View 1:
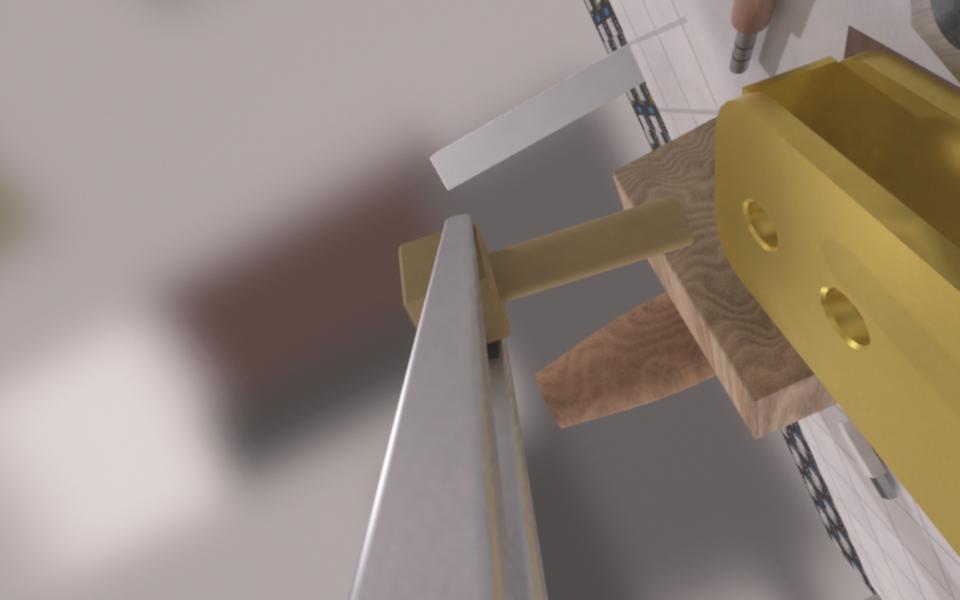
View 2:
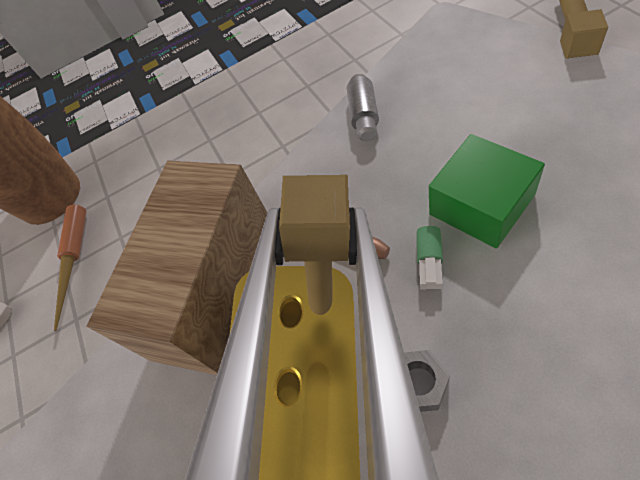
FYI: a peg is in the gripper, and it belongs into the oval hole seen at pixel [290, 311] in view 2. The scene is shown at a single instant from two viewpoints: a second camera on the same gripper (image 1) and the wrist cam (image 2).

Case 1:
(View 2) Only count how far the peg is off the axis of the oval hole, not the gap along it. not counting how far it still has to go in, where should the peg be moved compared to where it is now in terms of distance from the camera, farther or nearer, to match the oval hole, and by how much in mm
farther, 5 mm
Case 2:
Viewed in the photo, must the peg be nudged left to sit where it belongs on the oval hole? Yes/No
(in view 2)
Yes
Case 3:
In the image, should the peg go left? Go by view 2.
Yes
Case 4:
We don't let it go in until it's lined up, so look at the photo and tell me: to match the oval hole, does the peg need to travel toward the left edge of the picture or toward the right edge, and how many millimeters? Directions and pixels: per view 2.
Toward the left edge, 14 mm
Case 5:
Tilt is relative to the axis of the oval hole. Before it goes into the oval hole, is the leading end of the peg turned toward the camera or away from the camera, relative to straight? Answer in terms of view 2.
toward
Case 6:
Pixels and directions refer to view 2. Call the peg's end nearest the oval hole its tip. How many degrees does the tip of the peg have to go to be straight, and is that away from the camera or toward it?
4°, away from the camera
